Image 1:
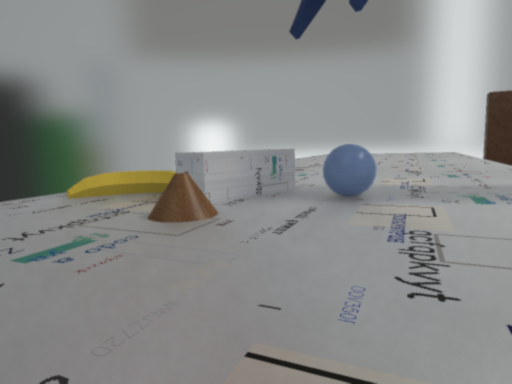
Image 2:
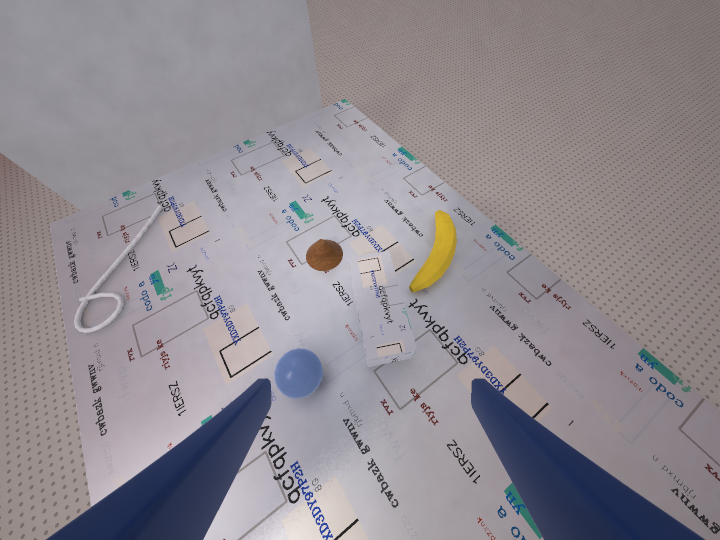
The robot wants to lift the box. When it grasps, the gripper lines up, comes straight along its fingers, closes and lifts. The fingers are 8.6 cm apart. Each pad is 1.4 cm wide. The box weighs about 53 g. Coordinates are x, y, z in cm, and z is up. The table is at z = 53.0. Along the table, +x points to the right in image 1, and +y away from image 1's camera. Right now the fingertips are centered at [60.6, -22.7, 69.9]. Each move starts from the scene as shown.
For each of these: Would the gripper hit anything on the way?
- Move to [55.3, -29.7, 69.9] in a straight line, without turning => No
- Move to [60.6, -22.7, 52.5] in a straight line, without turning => Yes
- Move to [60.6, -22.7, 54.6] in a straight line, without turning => No
